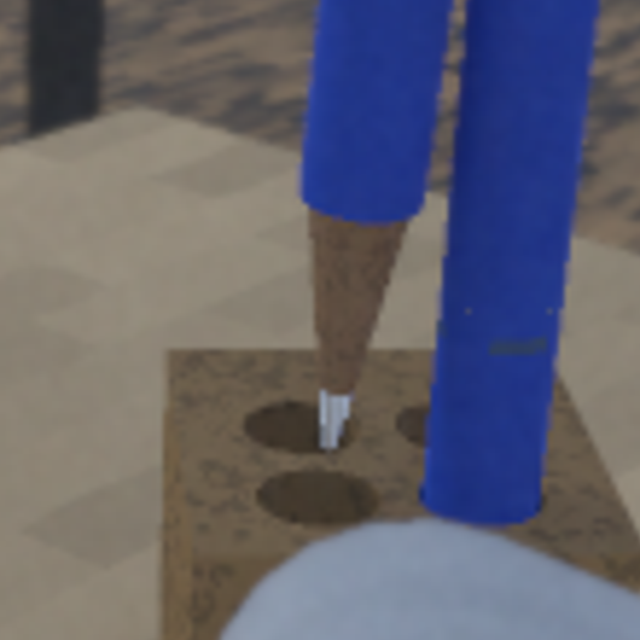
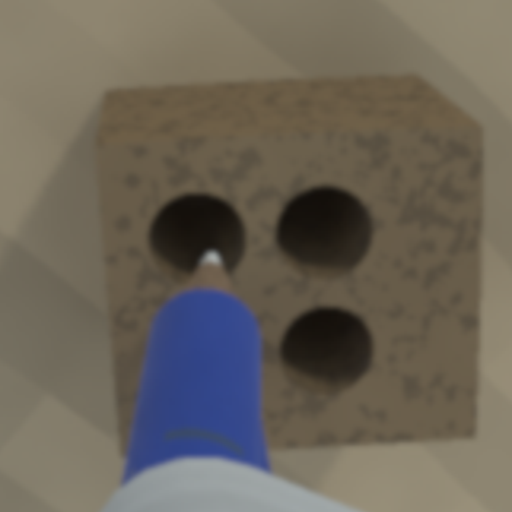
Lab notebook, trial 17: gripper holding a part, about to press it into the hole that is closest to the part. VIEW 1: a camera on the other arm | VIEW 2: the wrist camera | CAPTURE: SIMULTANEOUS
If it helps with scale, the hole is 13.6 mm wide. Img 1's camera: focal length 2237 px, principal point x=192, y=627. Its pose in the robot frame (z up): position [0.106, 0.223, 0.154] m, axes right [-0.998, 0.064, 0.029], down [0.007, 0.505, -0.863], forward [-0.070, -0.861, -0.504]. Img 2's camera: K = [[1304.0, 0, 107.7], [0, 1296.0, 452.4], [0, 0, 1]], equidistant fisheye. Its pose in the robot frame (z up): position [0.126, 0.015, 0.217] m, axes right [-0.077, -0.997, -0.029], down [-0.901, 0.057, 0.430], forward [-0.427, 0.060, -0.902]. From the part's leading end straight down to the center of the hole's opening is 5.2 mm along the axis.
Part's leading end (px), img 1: x=328, y=446
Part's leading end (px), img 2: x=212, y=256
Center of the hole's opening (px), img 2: x=197, y=239
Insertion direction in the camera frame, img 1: [-0.03, 0.86, 0.50]
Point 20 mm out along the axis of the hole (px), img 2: x=203, y=284
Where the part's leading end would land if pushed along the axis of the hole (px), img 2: x=210, y=245
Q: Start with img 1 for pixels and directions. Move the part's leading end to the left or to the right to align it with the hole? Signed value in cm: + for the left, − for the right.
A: 0.07
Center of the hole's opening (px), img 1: x=319, y=497
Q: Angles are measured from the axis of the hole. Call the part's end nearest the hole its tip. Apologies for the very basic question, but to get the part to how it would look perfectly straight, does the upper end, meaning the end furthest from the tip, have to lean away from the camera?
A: Yes
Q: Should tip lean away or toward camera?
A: toward
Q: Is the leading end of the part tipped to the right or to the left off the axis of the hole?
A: Left
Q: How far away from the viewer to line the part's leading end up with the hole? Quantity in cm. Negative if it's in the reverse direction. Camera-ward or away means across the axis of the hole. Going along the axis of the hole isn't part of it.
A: -0.18
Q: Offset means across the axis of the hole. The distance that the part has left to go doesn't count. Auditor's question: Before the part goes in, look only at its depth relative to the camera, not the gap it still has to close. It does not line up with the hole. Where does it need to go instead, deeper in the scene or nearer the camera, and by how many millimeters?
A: Nearer the camera, 1.8 mm
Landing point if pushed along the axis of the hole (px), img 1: x=326, y=490
